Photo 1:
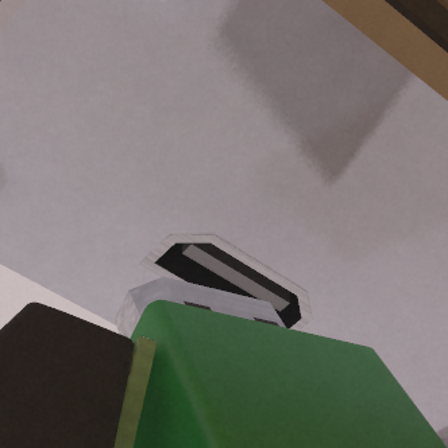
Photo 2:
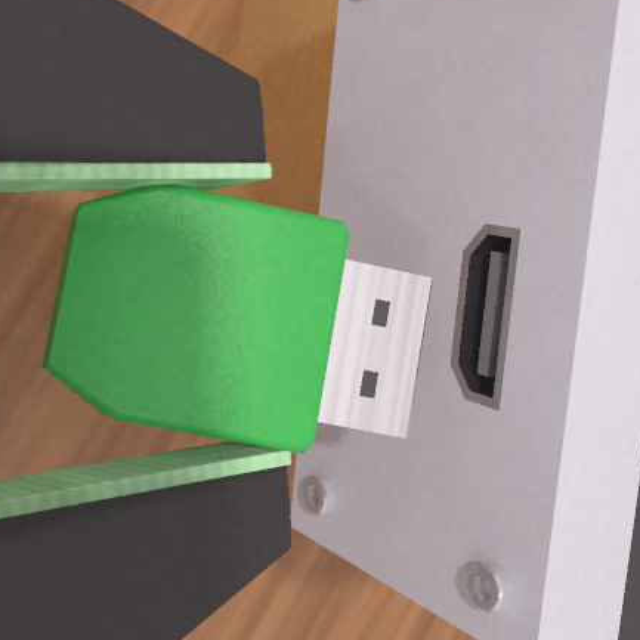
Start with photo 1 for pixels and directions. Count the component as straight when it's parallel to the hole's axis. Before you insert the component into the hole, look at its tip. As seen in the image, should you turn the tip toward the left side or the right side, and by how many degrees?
The right side, 18.9 degrees
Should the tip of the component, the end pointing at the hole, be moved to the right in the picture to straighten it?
Yes
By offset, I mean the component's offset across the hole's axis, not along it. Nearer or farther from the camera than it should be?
nearer
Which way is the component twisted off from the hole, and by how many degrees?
Counterclockwise, 10.9°
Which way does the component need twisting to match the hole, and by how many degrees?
Clockwise, 10.9°
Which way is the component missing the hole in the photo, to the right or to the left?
It's missing it to the left.
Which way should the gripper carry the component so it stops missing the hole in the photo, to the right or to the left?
It should carry it to the right.
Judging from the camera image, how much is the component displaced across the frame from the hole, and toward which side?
2.5 mm toward the left
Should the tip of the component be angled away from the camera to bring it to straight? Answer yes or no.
no
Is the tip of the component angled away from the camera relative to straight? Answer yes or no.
yes
